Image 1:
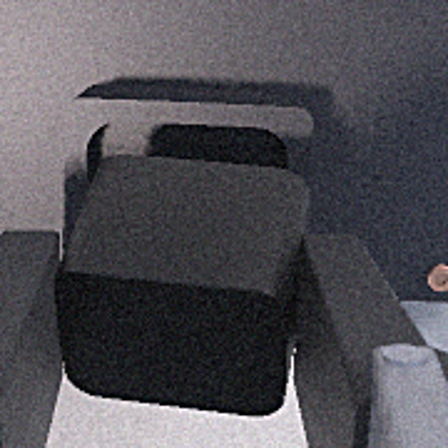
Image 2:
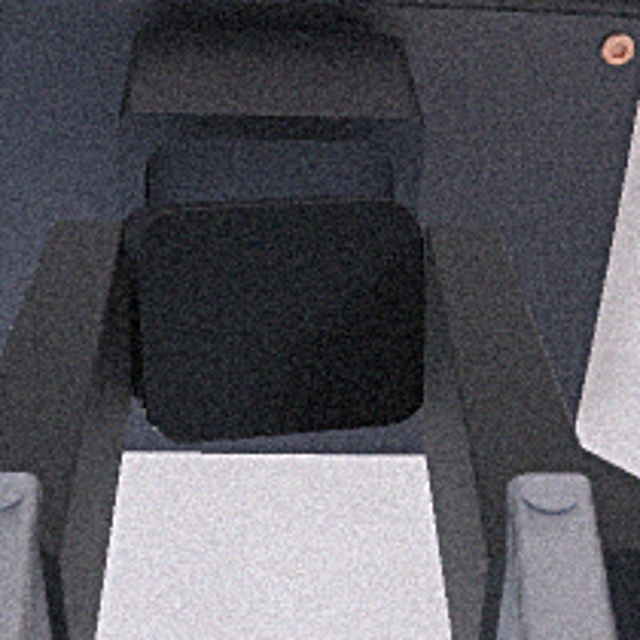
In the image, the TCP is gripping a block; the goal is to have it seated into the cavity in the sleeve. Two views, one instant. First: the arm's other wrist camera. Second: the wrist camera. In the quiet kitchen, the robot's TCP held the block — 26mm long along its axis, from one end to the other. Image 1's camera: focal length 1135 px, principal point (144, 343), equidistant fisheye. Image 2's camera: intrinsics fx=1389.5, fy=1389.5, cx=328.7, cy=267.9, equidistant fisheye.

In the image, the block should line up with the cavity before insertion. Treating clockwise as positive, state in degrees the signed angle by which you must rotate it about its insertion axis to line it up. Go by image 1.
+1.6°

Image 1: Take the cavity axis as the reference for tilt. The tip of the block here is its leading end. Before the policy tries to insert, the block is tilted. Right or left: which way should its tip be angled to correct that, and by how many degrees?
Left, 10.0 degrees

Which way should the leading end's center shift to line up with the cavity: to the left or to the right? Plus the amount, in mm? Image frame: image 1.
left, 3 mm

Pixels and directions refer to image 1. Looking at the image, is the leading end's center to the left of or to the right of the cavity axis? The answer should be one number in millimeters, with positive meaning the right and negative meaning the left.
3

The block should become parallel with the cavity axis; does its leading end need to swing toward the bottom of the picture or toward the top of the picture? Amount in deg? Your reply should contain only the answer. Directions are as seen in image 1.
down, 29.1°

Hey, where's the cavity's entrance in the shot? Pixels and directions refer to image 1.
(185, 204)

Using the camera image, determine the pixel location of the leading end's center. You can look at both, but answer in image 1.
(204, 225)

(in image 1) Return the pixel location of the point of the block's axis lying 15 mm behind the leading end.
(185, 293)

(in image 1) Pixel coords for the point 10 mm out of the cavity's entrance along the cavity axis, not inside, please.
(184, 216)

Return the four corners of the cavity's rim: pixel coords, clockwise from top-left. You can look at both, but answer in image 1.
(86, 120), (290, 129), (281, 287), (83, 278)

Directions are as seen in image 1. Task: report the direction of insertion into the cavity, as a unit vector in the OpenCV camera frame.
[0.05, -0.31, 0.95]

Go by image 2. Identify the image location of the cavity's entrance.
(268, 227)

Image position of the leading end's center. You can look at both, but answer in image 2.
(245, 300)

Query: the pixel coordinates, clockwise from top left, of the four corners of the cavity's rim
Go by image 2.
(144, 137), (398, 143), (382, 310), (147, 306)

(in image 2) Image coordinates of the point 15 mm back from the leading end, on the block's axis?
(266, 311)

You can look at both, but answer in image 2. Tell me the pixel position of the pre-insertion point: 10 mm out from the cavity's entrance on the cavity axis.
(269, 266)

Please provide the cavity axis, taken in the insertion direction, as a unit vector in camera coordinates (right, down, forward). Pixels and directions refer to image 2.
[-0.05, -0.55, 0.83]

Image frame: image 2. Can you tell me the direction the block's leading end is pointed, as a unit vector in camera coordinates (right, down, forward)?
[-0.23, -0.06, 0.97]

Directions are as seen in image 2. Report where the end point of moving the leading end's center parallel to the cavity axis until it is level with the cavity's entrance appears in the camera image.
(245, 227)

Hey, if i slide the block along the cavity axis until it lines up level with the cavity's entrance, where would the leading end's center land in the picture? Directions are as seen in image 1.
(204, 204)
